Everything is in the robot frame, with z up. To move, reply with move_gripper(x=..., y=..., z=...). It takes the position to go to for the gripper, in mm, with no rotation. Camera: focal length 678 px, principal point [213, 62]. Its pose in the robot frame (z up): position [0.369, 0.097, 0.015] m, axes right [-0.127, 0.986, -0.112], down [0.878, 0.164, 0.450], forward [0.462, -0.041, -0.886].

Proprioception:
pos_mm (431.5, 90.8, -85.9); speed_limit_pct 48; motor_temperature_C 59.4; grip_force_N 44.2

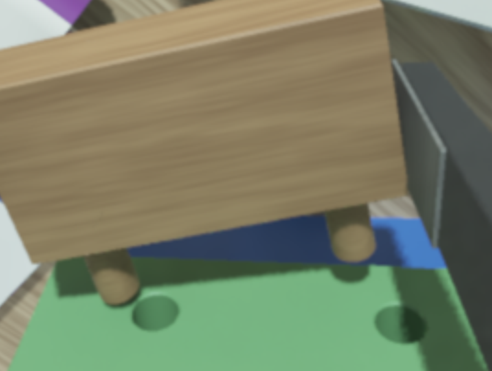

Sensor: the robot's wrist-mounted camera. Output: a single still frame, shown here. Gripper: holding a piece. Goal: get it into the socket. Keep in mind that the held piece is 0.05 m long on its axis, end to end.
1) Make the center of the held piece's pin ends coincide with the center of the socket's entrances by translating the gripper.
move_gripper(x=436.1, y=99.2, z=-81.0)

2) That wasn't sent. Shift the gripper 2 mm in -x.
move_gripper(x=429.5, y=90.8, z=-85.9)
